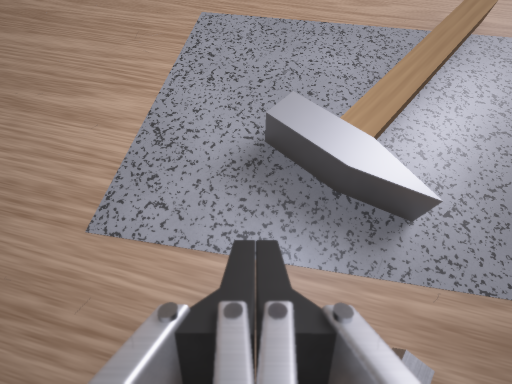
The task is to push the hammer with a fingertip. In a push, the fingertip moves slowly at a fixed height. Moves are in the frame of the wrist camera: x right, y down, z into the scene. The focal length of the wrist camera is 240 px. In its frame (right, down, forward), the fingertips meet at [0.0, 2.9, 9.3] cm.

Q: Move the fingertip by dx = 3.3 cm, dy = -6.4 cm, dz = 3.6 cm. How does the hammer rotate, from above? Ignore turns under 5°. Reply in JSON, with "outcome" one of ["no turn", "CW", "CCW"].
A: {"outcome": "CW"}

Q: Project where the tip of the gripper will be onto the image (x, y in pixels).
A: [316, 126]

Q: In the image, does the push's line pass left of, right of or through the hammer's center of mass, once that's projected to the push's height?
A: Left of it

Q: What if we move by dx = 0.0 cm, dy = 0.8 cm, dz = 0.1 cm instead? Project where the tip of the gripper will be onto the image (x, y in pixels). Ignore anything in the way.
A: [255, 285]

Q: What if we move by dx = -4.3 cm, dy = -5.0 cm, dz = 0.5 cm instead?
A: [149, 141]

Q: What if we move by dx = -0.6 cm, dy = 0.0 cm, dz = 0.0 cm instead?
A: [241, 266]

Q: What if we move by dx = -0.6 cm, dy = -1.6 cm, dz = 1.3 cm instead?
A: [242, 221]
